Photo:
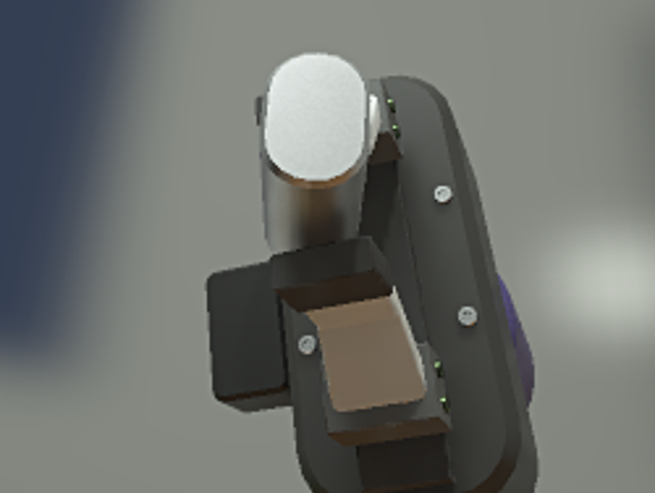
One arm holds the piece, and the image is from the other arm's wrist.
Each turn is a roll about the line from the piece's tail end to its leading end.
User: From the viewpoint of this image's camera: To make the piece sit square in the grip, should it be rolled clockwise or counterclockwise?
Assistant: counterclockwise

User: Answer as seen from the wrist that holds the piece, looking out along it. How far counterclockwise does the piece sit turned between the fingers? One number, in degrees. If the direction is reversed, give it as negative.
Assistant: 10.0

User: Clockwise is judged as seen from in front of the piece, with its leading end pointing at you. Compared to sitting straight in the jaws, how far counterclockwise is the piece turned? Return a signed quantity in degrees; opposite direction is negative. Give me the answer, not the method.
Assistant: -10.0

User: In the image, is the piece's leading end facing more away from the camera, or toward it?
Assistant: toward

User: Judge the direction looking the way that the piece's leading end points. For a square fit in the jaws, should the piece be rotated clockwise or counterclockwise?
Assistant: clockwise
